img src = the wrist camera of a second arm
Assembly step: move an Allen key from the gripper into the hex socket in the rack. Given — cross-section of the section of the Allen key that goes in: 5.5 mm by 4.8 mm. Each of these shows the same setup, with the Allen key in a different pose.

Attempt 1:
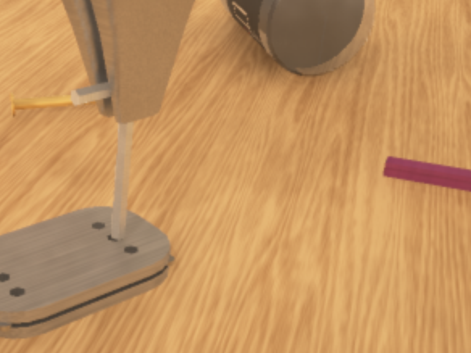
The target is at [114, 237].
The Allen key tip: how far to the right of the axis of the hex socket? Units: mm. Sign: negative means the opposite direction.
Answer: +1.3
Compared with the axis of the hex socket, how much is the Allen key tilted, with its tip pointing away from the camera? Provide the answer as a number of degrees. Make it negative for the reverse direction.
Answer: +3
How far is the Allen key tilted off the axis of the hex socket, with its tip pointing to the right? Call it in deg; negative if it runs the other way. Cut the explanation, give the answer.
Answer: -3
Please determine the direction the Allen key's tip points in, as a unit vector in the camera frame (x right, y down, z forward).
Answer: [-0.03, 0.81, 0.58]

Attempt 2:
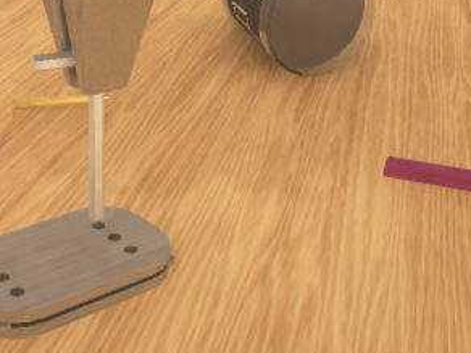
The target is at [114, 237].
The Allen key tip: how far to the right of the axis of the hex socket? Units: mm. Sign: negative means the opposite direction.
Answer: -6.6
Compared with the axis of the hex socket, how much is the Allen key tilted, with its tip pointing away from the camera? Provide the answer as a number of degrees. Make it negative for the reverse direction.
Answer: 0
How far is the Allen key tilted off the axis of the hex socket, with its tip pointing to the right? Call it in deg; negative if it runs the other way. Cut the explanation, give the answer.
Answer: 0
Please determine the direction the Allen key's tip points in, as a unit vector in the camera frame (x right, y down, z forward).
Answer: [0.02, 0.84, 0.54]

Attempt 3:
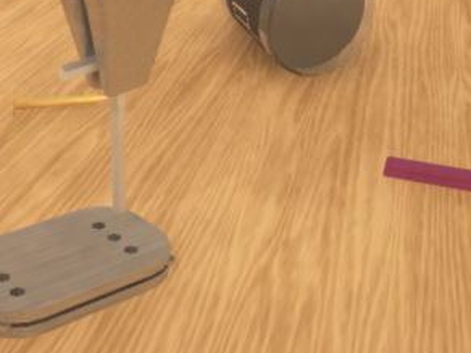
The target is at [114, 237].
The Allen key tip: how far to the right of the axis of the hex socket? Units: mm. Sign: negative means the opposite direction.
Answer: +1.7
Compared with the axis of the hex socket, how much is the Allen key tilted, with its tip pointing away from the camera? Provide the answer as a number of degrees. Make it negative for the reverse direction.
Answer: +6
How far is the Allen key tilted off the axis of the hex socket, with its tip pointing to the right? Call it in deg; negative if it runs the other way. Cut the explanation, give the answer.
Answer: +2
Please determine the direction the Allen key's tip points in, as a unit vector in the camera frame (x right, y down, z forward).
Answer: [0.05, 0.79, 0.62]

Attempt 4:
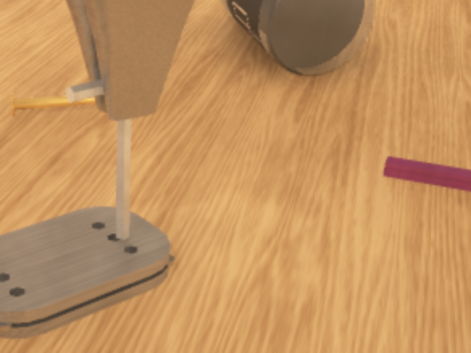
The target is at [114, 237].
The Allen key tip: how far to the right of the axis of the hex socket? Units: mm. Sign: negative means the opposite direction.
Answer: +3.1
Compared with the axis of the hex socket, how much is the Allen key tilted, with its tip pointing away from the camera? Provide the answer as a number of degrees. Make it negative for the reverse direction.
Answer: 0
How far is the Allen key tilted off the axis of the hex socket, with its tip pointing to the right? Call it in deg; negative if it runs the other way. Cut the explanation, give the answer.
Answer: 0
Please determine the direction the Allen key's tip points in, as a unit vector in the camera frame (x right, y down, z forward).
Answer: [0.02, 0.84, 0.54]

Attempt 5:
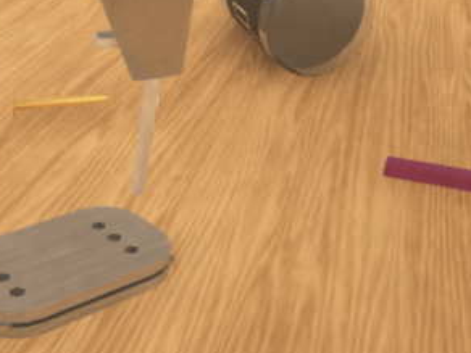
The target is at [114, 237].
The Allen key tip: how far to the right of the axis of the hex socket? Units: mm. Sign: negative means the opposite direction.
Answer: +8.6
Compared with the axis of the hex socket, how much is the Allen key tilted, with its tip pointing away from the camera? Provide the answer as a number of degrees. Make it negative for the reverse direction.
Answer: +6
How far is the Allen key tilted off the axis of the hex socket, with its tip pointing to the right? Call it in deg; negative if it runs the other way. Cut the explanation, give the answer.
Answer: -5
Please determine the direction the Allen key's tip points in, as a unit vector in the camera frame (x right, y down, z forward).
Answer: [-0.06, 0.78, 0.63]

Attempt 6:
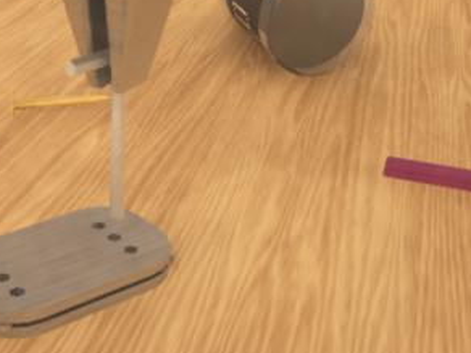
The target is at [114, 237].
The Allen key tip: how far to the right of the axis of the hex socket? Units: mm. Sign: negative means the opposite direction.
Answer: +0.9
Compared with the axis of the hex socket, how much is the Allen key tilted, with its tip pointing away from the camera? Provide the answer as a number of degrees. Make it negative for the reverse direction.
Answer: 0
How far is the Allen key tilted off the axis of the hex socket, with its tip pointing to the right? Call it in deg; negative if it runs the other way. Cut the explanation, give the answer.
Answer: 0
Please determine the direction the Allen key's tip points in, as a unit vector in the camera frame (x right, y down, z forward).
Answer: [0.02, 0.84, 0.54]

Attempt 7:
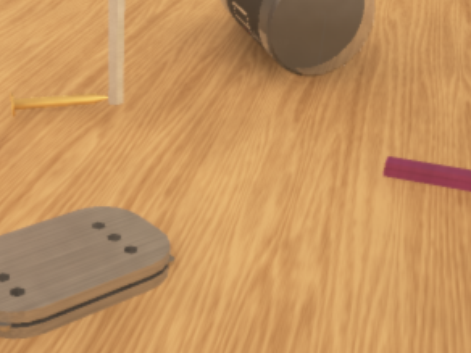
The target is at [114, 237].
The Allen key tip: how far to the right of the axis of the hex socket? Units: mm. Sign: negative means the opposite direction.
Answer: 0.0
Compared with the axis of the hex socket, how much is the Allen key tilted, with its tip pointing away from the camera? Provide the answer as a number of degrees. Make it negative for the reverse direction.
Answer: 0
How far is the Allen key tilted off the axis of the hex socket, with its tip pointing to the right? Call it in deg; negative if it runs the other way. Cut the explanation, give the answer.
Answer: 0
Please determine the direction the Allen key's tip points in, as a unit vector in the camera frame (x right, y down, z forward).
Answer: [0.02, 0.84, 0.54]

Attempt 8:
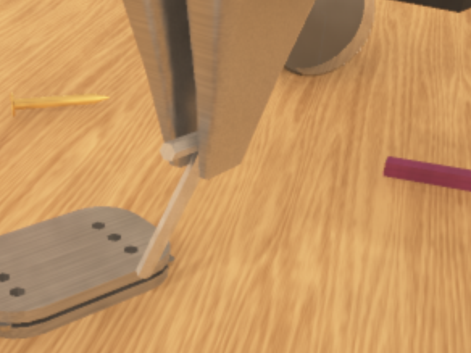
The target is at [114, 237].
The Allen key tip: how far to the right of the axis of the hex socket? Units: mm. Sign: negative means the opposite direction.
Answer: +10.6
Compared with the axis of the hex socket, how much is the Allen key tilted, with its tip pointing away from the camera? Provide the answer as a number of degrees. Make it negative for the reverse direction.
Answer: +10
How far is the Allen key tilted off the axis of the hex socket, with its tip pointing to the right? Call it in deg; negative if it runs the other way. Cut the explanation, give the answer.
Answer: -18
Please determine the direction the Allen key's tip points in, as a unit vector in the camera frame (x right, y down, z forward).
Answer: [-0.28, 0.70, 0.66]
